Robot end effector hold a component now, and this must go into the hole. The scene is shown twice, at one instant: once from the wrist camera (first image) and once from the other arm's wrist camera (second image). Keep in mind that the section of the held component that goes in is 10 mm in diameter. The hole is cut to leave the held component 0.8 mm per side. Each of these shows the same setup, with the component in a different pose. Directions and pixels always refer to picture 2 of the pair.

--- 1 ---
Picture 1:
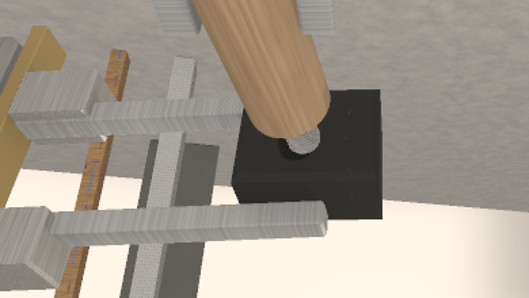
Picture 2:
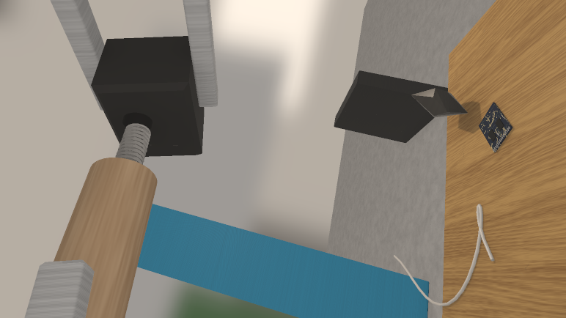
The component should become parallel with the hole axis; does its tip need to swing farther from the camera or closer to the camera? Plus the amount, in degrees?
3° closer
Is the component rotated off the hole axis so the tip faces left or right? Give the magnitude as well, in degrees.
5° right
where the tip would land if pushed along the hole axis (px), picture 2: [139, 127]
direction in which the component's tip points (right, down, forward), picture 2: [0.05, -0.72, 0.69]

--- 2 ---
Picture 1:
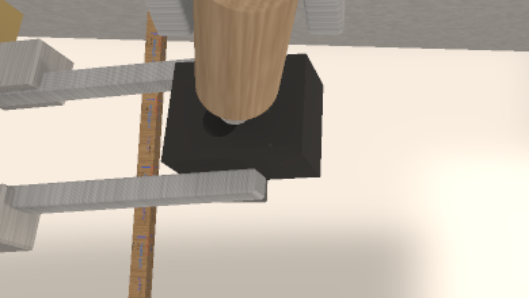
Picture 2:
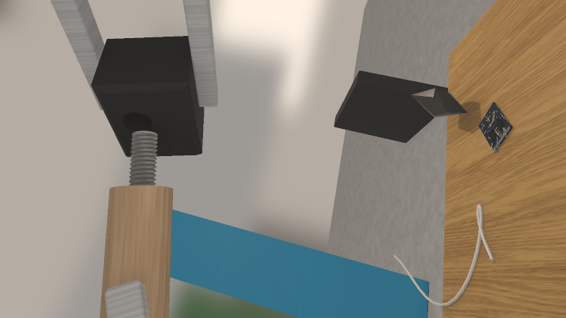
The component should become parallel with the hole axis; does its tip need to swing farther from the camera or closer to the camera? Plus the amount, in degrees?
20° farther
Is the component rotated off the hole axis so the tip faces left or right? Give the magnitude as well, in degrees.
7° left
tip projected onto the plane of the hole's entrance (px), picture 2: [145, 130]
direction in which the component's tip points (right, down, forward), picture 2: [-0.03, -0.95, 0.31]

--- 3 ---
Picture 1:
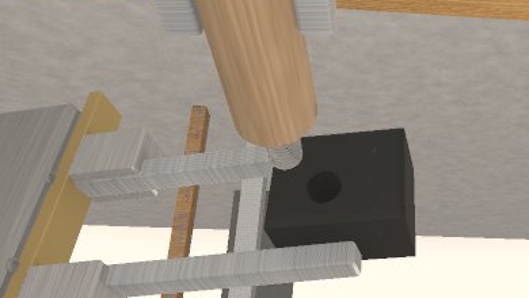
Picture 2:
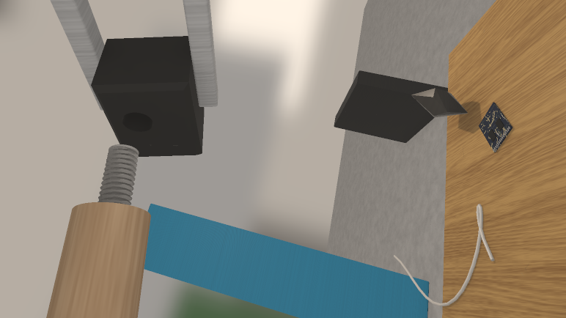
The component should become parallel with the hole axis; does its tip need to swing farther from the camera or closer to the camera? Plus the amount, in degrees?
8° farther
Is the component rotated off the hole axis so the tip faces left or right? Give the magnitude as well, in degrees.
2° left
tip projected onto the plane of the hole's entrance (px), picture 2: [133, 110]
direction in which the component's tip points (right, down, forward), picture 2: [0.00, -0.85, 0.52]

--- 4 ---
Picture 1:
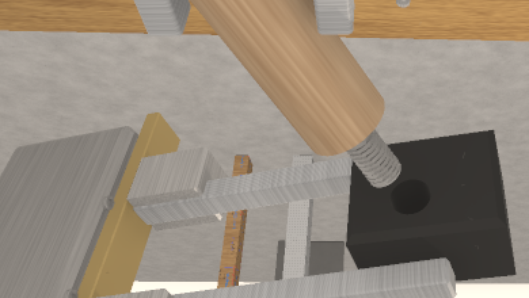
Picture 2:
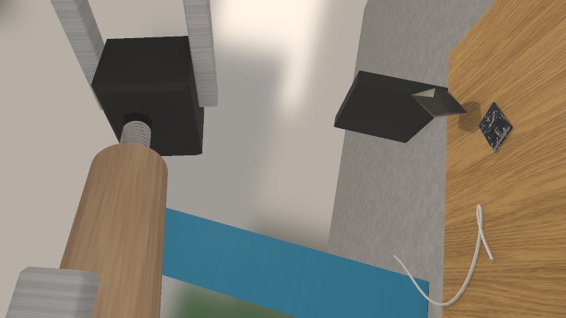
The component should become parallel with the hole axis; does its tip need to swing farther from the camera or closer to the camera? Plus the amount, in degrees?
18° closer
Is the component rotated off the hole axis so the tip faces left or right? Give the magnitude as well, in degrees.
1° left
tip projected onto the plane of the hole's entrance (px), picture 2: [140, 113]
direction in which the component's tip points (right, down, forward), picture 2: [-0.12, -0.55, 0.82]
